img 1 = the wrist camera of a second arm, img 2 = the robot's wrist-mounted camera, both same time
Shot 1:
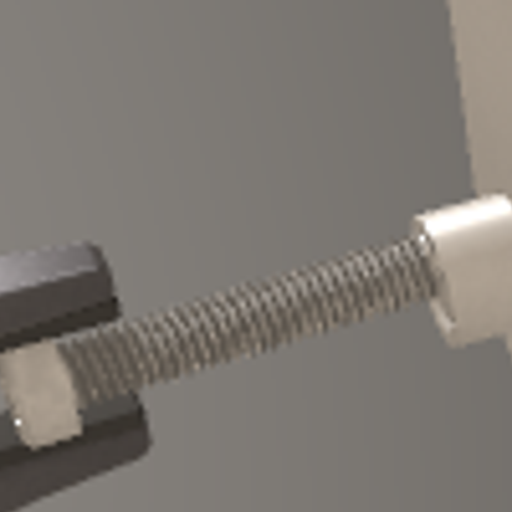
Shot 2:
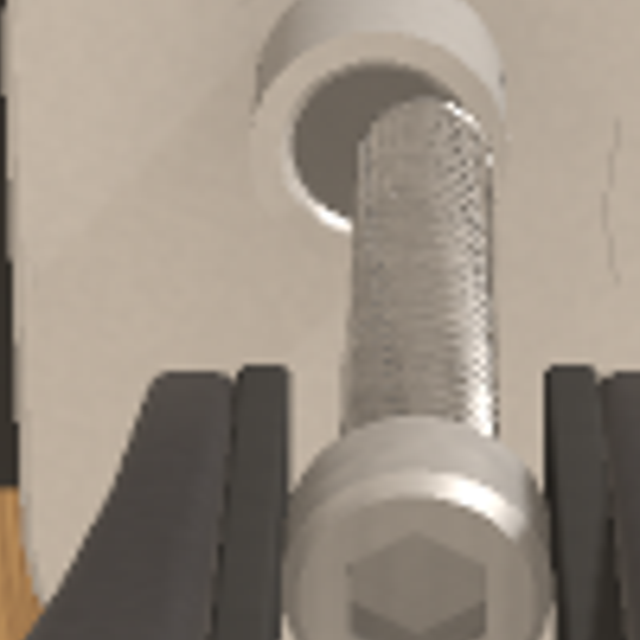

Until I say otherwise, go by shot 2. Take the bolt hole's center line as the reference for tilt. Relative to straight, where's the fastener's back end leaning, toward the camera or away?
It's leaning away from the camera.

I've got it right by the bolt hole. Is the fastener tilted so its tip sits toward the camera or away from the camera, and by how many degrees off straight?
Tip toward the camera, 2°

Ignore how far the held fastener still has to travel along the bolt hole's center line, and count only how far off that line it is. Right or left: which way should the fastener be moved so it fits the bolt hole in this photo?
left

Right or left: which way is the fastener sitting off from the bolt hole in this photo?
right

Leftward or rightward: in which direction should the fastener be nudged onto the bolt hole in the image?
Leftward
